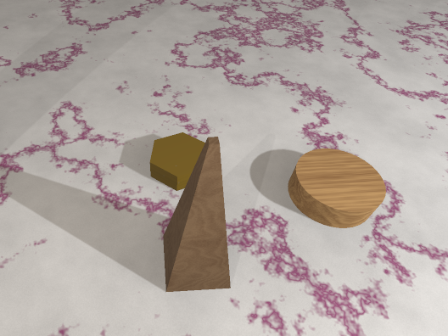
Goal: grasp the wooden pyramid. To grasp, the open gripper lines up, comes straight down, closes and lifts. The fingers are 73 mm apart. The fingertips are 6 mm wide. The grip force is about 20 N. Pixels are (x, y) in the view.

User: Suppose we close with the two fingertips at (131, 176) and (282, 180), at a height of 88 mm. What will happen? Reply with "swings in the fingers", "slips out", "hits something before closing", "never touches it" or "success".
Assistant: success
